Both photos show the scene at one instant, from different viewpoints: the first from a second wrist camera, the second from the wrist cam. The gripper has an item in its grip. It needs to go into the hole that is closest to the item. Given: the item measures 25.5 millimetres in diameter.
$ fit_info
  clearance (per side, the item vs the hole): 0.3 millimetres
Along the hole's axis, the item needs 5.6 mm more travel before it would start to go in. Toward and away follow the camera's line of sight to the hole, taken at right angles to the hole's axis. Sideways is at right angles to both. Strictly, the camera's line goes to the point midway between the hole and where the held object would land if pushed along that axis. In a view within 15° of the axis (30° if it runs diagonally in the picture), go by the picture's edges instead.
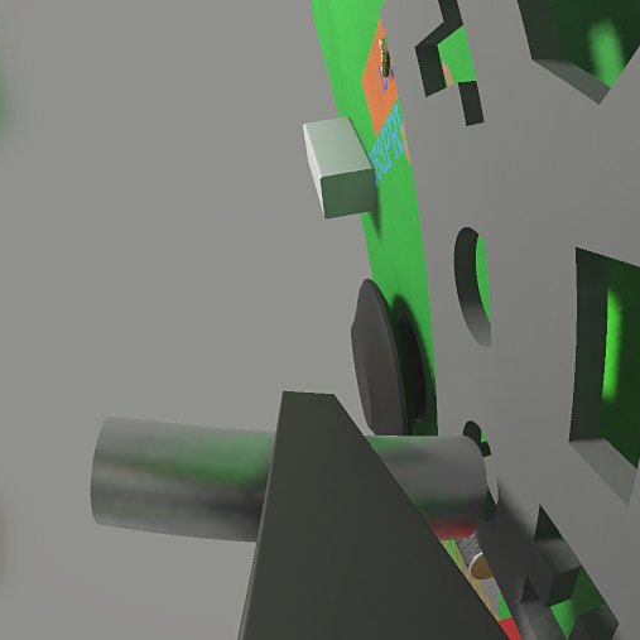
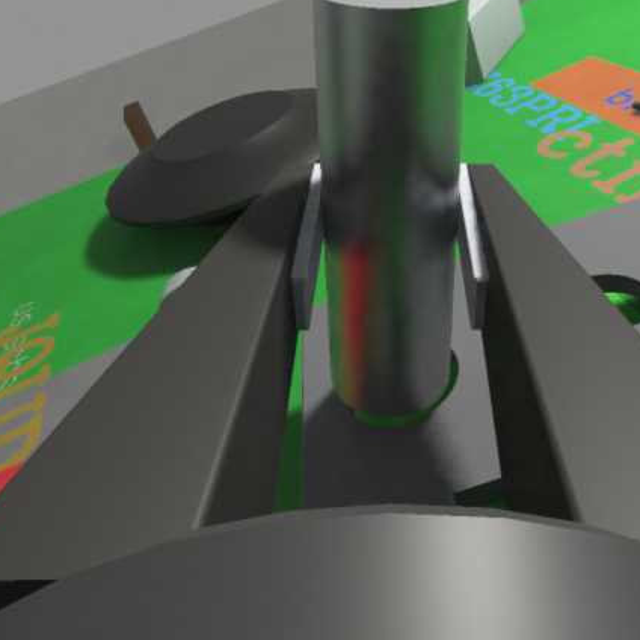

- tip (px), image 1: (460, 487)
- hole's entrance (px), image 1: (478, 471)
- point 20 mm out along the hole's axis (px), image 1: (400, 489)
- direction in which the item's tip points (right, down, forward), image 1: [1.00, 0.09, 0.01]
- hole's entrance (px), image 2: (401, 377)
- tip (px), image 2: (390, 370)
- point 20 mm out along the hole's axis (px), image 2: (375, 308)
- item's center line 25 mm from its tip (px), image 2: (390, 275)
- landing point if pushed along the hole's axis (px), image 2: (397, 388)
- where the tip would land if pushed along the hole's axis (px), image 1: (482, 481)
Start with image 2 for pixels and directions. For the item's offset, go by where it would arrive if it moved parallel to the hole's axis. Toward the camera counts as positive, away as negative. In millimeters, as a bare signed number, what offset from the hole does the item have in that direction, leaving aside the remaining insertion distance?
3
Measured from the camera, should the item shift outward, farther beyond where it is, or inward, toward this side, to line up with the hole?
Outward
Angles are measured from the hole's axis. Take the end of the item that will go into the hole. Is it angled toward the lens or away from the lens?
Away from the lens
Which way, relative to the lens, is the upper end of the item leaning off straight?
Toward the lens
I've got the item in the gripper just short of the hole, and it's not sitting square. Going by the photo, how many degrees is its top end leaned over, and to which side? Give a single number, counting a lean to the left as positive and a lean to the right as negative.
-16°
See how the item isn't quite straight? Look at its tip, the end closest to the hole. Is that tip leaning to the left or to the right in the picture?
Left
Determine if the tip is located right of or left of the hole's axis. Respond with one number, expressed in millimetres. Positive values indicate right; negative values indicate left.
-2
